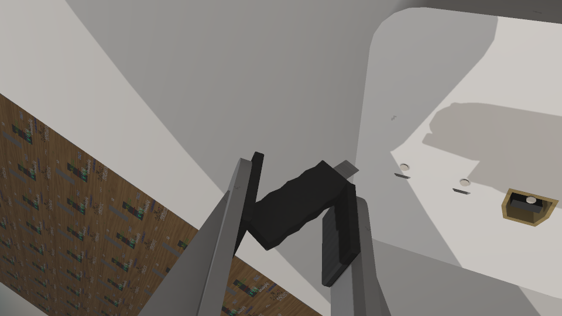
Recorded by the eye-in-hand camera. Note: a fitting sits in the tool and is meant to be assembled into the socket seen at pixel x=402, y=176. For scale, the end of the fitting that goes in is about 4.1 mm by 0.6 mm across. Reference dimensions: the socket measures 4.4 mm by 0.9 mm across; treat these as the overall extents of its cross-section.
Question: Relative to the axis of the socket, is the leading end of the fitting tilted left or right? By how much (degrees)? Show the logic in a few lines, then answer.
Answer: Leading end at (352, 165)
20 mm back along its center line: (288, 208)
If it were straight, that would be at (322, 227)
The difference has a component of 39.6 px left
At about 5.07 px/mm, that's 39.6 / 5.07 = 7.8 mm
Its rear end leans asin(7.8 / 20) = 23° that way, so its leading end points right
=> 23 degrees right
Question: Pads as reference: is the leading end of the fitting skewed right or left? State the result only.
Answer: right
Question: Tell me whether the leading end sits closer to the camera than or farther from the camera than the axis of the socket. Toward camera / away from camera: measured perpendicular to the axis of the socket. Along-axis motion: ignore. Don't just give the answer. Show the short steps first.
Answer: Leading end at (352, 165), socket at (402, 176)
Gap along the axis ≈ 15.2 mm
Pushed straight in, it lands at (369, 130)
Its miss has a component of 31.6 px closer to the camera
Scale that way ≈ 3.05 px/mm
Offset = 31.6 / 3.05 = 10.4 mm
=> closer
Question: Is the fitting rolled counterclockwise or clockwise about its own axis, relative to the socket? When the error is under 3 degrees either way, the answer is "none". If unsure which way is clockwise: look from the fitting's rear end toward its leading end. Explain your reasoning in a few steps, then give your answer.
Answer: Across its leading end, its midline runs from (345, 160) to (359, 171)
Matched to the socket, that would run from (345, 161) to (359, 169)
So it's rolled about 10° clockwise
=> clockwise
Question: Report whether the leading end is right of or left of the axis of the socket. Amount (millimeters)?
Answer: 11.9 mm left
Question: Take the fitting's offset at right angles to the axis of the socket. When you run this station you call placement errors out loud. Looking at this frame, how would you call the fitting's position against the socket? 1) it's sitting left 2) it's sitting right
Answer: 1
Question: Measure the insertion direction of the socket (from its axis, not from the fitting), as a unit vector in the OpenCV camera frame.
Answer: [0.41, -0.58, 0.70]
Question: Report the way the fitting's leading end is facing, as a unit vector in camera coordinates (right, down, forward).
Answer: [0.74, -0.42, 0.53]
